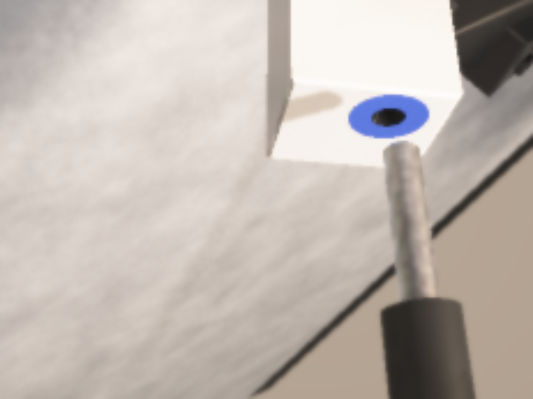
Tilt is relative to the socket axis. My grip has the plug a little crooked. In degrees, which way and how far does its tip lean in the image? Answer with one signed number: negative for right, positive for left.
2°
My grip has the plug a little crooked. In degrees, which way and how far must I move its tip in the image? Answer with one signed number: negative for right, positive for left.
-2°
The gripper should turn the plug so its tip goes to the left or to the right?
So the tip goes to the right.
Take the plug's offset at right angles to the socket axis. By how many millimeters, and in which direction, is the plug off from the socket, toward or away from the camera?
7.0 mm toward the camera
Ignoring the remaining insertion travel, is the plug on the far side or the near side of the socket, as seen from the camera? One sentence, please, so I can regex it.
It is on the near side.
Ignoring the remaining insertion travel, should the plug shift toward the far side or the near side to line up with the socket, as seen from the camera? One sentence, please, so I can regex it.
It should shift toward the far side.
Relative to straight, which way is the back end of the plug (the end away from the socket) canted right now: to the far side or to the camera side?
Far side
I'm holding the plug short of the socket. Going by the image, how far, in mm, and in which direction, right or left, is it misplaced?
1.0 mm, right
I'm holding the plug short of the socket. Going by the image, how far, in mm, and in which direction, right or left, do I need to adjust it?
1.0 mm, left
